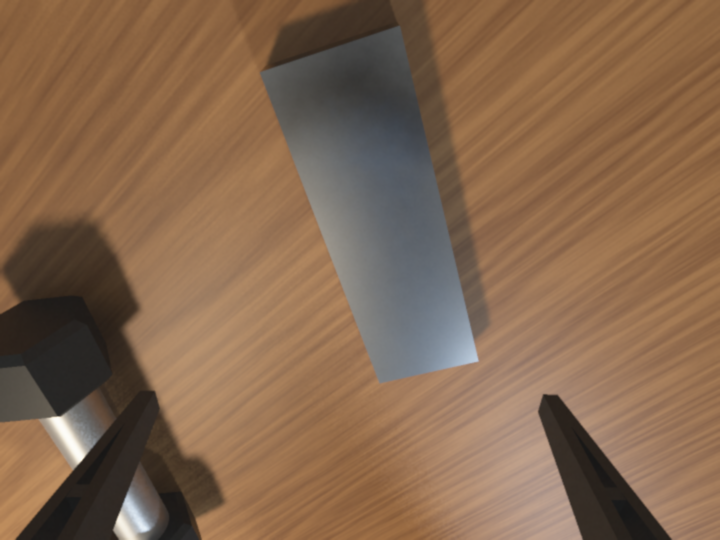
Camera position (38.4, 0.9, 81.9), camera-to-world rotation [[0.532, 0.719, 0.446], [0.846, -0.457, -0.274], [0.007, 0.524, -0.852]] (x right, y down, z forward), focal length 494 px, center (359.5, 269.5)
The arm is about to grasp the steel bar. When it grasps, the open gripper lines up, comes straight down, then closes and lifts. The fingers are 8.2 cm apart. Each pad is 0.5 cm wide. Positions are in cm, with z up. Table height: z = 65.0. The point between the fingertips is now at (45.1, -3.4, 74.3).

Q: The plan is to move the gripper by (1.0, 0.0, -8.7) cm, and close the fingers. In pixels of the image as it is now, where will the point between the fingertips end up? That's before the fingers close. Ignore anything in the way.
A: (366, 241)

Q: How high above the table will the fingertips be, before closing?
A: 0.6 cm

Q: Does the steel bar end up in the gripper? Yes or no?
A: Yes
